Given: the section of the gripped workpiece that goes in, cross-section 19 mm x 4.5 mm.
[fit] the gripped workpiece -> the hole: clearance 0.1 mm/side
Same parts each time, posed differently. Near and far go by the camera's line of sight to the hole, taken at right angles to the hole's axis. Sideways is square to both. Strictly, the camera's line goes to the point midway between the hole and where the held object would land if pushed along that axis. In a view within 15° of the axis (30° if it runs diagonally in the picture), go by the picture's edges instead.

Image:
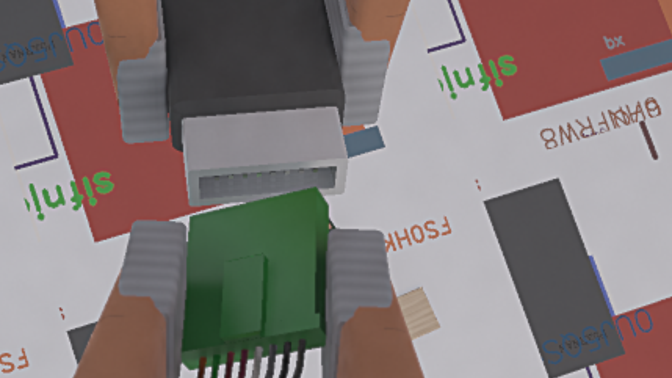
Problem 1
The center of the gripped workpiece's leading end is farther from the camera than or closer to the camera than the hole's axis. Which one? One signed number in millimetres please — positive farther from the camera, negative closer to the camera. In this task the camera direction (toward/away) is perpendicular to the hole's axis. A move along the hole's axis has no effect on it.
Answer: -0.3
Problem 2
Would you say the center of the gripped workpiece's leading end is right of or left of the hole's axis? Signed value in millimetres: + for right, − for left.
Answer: -1.8
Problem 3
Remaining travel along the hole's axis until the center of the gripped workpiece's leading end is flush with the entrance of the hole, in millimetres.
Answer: 4.6 mm

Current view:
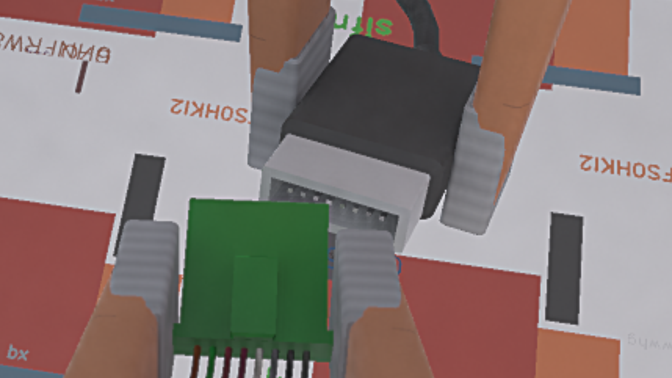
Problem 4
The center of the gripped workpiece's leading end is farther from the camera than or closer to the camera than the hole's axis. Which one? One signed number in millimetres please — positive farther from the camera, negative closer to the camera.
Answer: -0.1
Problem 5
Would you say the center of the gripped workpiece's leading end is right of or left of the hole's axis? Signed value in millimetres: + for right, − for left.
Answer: -8.7
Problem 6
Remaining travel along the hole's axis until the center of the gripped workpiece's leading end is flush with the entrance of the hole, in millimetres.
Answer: 9.2 mm

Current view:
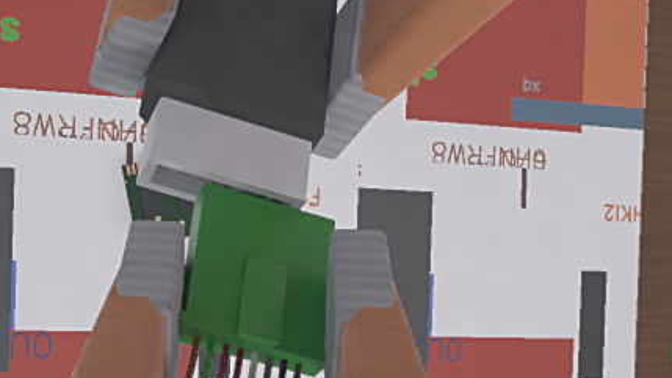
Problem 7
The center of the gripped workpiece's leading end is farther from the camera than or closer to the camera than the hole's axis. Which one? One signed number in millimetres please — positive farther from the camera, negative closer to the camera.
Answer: +1.9
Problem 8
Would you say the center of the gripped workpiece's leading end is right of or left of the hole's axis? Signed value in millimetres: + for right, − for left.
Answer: +6.4
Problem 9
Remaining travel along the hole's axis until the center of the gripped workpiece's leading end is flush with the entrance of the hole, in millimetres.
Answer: 0.2 mm

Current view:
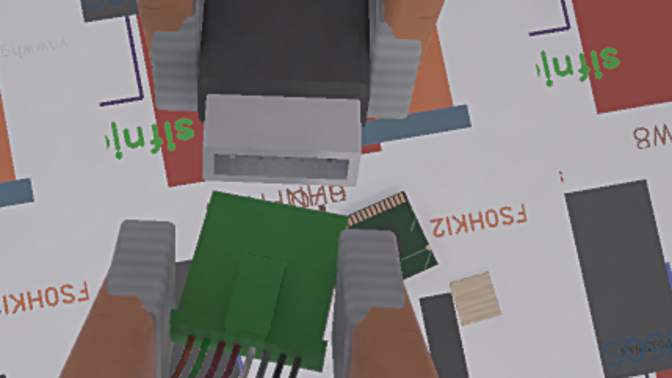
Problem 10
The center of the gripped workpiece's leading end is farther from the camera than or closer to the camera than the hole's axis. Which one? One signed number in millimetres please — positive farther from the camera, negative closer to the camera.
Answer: -1.8
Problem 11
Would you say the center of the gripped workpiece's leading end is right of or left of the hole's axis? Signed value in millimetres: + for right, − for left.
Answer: +0.1
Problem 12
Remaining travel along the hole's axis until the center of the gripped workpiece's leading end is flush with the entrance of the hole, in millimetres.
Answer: 9.2 mm

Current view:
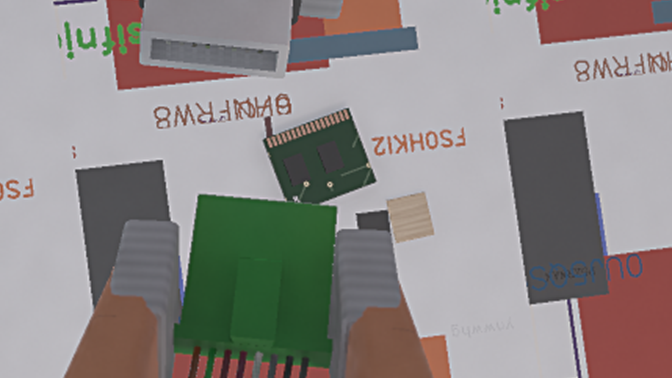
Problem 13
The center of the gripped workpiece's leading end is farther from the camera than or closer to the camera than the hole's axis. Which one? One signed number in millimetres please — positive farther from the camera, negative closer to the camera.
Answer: -2.7
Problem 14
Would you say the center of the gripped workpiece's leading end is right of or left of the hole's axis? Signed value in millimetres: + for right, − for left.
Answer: +9.7
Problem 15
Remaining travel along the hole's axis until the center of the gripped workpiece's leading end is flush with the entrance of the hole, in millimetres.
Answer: 28.1 mm

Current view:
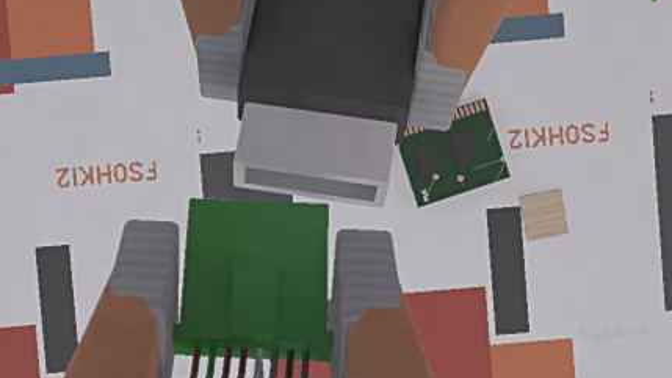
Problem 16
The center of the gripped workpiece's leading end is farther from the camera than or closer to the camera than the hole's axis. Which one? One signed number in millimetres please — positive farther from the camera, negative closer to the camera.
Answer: -5.9
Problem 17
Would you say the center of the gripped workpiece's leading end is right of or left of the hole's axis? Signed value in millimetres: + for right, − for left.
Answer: -6.5
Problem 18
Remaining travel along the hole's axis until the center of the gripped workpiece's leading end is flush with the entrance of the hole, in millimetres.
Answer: 8.4 mm

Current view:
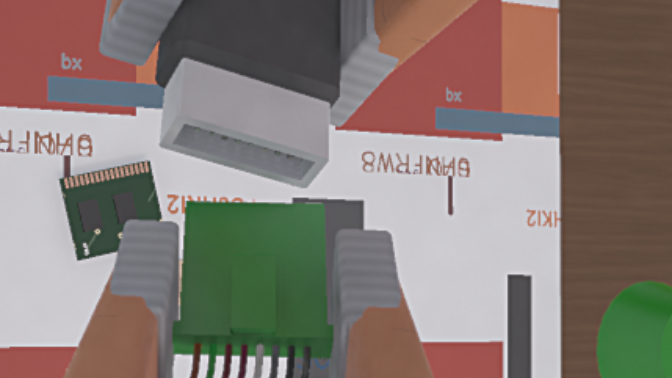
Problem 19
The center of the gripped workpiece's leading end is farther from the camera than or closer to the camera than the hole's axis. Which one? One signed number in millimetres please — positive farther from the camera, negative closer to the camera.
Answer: +6.0
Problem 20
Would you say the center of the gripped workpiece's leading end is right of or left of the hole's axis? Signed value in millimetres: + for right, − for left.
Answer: +1.8
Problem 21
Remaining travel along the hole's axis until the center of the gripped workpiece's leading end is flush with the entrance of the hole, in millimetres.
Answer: 5.4 mm

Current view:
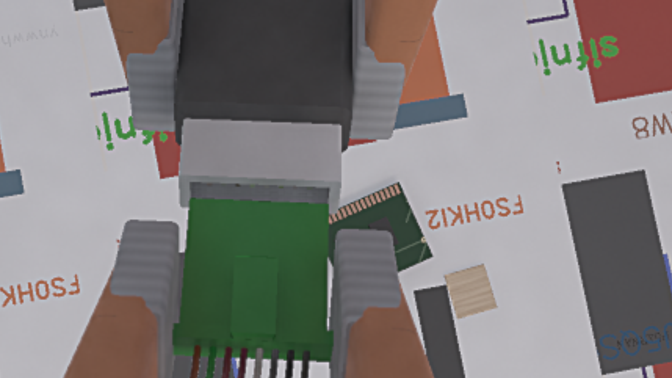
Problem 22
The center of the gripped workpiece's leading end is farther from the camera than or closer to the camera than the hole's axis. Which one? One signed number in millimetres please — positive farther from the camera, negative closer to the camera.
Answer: 0.0
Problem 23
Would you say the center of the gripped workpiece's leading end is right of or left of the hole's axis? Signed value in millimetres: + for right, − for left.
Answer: 0.0
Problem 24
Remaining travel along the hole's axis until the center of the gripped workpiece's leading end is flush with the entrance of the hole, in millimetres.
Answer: 2.4 mm
